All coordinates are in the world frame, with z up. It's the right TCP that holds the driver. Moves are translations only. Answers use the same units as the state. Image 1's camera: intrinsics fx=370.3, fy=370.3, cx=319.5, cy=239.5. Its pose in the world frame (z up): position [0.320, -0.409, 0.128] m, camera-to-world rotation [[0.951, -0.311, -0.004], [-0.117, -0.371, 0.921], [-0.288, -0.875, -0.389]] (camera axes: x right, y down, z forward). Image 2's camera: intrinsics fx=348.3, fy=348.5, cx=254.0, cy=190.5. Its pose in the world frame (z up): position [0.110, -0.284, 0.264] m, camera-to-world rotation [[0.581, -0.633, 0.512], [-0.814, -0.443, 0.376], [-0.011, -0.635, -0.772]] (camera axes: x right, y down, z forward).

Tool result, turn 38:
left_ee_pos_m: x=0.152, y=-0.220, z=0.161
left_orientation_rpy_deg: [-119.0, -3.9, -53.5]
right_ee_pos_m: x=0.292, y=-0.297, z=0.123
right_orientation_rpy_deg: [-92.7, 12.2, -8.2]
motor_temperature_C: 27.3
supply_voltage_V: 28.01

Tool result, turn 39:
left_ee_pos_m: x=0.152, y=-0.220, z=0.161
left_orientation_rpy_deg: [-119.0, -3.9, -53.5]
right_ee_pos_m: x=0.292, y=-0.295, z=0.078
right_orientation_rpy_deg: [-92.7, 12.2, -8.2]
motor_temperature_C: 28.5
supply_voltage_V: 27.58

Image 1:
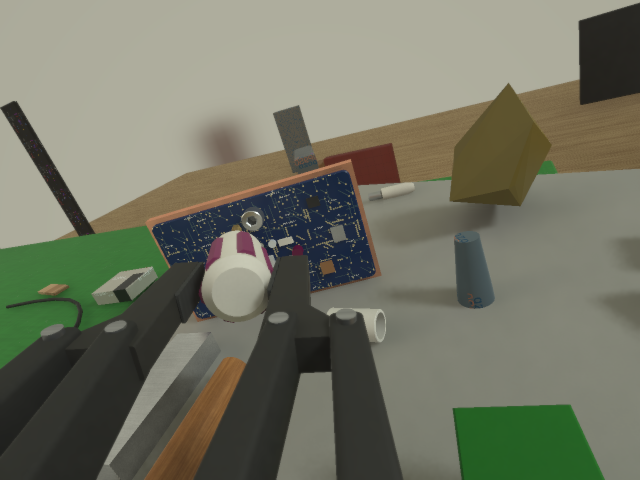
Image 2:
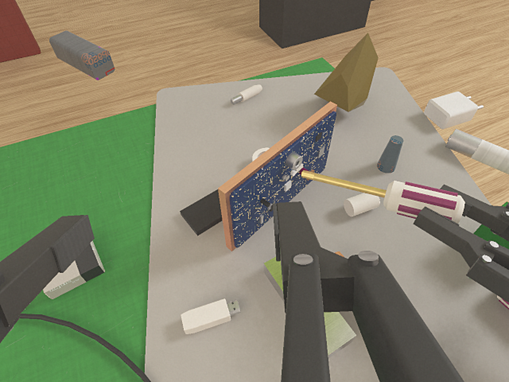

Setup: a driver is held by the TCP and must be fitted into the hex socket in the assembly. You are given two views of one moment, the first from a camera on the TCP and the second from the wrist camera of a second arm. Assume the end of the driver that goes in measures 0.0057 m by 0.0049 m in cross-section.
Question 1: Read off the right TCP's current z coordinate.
0.078
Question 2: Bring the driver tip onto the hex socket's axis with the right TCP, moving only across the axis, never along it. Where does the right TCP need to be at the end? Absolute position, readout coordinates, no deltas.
x=0.299, y=-0.296, z=0.077
